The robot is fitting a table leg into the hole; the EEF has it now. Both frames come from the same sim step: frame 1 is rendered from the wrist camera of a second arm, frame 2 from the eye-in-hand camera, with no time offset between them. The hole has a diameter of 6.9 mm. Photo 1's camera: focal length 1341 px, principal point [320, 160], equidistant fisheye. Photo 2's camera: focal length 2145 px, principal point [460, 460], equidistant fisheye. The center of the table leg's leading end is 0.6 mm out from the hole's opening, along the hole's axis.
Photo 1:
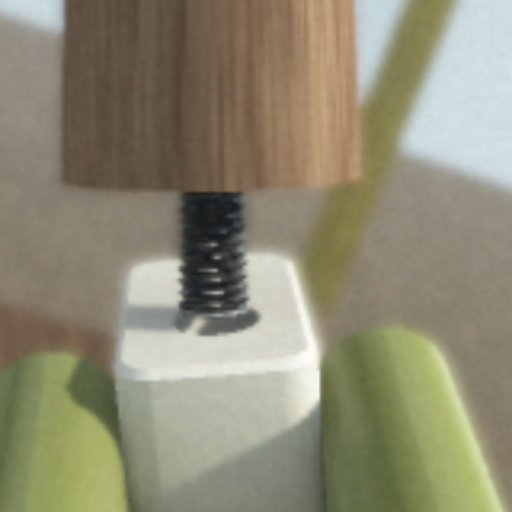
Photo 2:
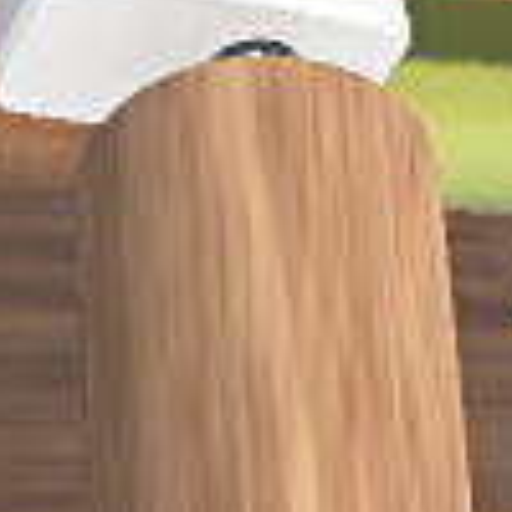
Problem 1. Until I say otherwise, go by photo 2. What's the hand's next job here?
Tilt the table leg's back end 6° to the right and 8° further from the camera, pivoting on its tip. Then slide it straight in.
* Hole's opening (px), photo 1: [215, 319]
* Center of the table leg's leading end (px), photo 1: [214, 311]
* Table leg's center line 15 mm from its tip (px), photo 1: [210, 127]
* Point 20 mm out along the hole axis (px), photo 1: [198, 77]
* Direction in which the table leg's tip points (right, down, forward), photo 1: [0.01, 1.00, 0.07]
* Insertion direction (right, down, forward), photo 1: [0.05, 0.97, 0.24]
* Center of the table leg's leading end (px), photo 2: [250, 81]
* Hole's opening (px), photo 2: [250, 74]
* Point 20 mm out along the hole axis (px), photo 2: [302, 302]
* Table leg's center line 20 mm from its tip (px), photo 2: [264, 291]
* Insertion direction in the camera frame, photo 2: [-0.22, -0.85, 0.48]
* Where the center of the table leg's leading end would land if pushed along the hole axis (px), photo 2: [249, 74]
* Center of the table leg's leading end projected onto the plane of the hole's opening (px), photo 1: [214, 318]
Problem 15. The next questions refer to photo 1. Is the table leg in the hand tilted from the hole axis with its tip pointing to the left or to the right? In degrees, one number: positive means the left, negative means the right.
3
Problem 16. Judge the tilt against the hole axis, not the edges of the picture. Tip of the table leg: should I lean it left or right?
Right.
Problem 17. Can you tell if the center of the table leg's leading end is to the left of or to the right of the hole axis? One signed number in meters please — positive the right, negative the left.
-0.0001
